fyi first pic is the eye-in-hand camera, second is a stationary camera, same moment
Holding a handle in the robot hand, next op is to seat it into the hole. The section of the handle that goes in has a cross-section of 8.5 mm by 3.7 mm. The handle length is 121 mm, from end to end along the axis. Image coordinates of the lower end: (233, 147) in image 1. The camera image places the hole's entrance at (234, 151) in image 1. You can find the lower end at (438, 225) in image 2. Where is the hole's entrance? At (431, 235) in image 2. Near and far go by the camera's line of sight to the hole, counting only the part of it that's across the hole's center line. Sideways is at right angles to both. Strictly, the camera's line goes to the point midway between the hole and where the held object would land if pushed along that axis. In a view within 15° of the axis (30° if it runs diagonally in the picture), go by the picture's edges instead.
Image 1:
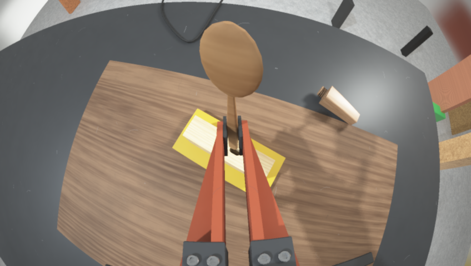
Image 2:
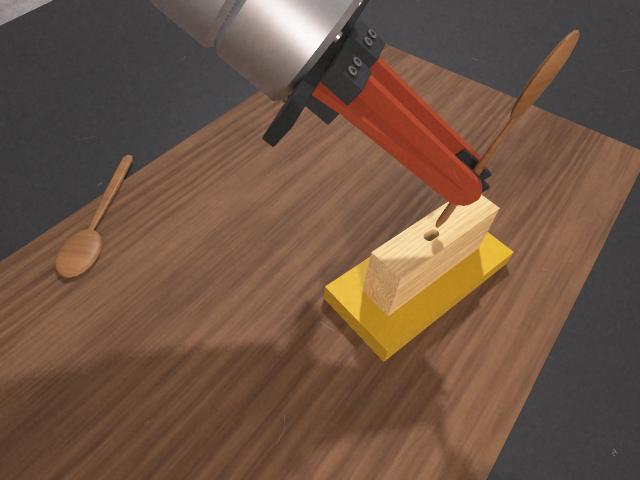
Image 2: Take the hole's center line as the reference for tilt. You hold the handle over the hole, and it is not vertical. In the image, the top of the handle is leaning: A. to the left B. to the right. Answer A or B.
B

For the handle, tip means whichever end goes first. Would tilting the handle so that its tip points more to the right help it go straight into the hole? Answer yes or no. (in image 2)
yes

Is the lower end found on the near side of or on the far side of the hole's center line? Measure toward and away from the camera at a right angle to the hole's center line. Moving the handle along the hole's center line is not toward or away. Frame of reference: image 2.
Far side

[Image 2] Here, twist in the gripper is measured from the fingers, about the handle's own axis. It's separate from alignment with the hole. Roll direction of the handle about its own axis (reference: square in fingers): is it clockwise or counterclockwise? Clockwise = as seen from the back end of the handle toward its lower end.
Clockwise
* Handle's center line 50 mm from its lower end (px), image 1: (232, 122)
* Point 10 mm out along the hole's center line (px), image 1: (235, 149)
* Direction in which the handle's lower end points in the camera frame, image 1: [0.00, 0.40, 0.91]
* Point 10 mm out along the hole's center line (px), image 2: (435, 224)
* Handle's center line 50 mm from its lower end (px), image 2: (481, 163)
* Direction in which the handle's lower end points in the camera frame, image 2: [-0.21, 0.58, 0.79]
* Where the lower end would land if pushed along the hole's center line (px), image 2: (435, 234)
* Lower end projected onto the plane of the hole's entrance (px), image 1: (233, 149)
